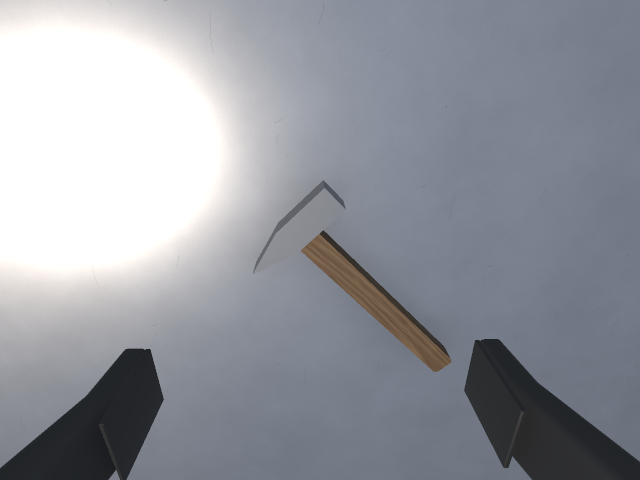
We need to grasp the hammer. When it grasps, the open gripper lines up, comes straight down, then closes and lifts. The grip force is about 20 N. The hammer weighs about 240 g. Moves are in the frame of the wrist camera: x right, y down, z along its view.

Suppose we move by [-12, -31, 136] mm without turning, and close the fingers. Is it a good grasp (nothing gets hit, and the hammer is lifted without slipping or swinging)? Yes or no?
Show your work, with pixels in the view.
Open fingertips: [228, 261] and [374, 258]
Their height above the table: 7 mm
Way in: clear.
The fingers overlap it by 14 mm from their tips.
Width at the pads: 77 mm
Once gripped, the pads press on it about 10° from head-on.
Weight: about 240 g
Center of mass: [311, 236], 19 mm horizontally from the middle of where it's gripped
The pads can hold that.
Answer: Yes
